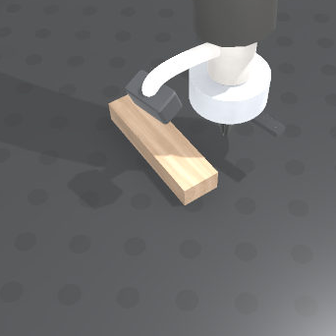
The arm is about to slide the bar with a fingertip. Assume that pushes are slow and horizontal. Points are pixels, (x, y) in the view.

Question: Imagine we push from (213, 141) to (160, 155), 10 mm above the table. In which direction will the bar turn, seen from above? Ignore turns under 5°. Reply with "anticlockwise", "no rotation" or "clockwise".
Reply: clockwise
